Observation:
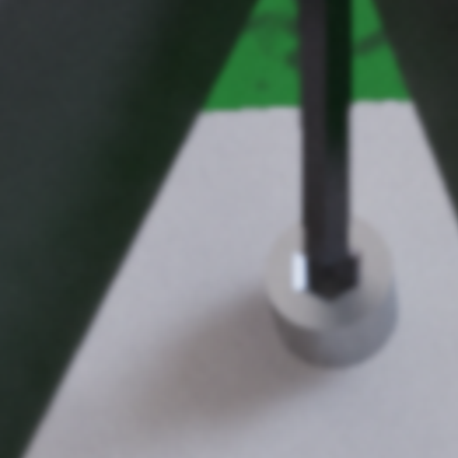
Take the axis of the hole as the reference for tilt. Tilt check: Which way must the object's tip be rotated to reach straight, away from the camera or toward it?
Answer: The tip must be rotated 2° toward the camera.

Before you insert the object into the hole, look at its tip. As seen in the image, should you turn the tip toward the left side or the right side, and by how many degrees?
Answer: The right side, 6 degrees

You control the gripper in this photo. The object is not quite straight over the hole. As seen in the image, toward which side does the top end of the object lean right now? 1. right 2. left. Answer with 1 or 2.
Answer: 1
